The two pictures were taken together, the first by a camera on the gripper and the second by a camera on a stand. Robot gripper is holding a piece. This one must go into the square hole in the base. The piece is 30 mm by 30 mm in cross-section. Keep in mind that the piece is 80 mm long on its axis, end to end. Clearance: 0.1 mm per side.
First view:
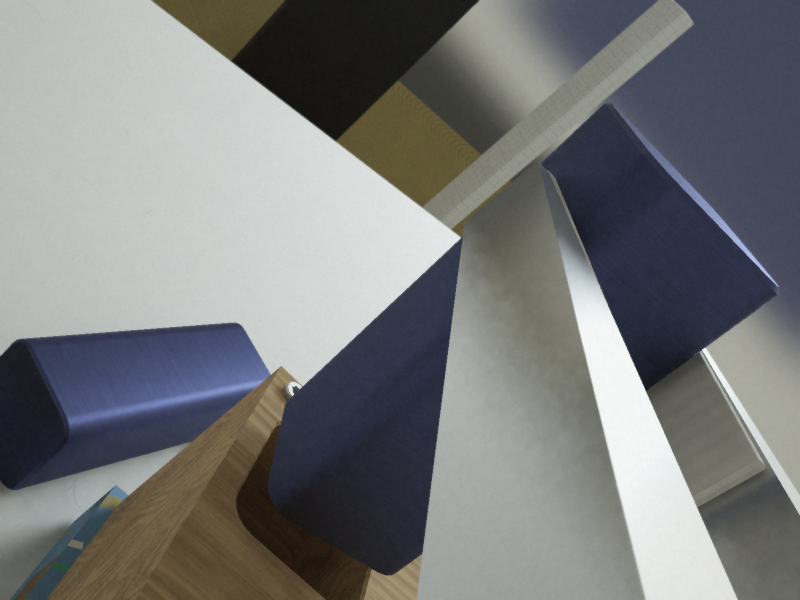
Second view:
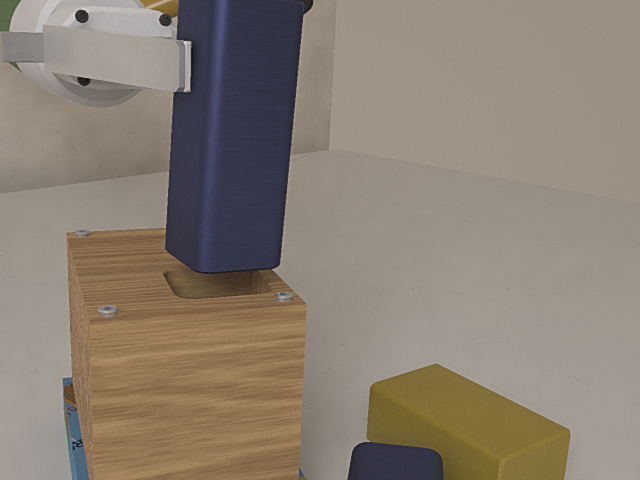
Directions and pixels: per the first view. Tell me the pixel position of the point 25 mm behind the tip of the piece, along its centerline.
(431, 407)
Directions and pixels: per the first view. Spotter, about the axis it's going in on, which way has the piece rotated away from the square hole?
Counterclockwise
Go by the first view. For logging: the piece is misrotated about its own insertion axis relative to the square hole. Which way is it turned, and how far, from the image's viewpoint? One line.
counterclockwise 11 degrees
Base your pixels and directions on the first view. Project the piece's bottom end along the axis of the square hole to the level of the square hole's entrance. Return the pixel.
(312, 503)
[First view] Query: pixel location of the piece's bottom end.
(339, 483)
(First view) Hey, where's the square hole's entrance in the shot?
(316, 509)
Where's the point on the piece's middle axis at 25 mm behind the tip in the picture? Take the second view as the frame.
(227, 181)
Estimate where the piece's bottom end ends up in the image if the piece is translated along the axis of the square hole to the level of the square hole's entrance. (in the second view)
(221, 280)
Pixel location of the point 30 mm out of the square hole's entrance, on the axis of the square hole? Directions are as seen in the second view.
(218, 188)
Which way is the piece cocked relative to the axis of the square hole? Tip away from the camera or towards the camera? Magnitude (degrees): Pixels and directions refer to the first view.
1 degree away
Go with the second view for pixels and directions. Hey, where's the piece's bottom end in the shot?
(221, 258)
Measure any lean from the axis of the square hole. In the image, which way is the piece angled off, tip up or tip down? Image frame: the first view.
Tip down
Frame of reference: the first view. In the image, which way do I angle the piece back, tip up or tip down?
Tip up
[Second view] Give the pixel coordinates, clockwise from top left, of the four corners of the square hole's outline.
(161, 269), (249, 263), (276, 292), (179, 299)
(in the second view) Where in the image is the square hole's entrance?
(217, 280)
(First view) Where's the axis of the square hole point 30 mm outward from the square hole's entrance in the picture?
(431, 427)
